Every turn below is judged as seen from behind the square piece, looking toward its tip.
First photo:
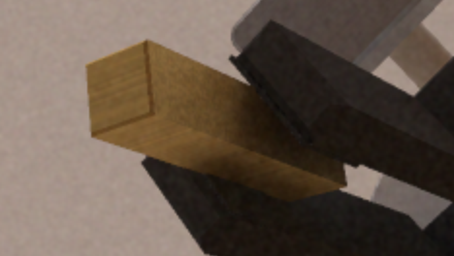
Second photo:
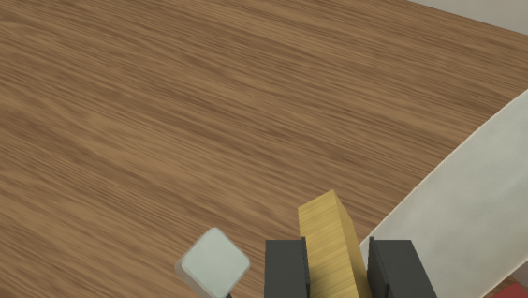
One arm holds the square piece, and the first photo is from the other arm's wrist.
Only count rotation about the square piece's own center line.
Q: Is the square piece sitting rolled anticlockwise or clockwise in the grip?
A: Anticlockwise
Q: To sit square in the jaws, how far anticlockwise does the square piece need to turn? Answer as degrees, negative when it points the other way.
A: -31
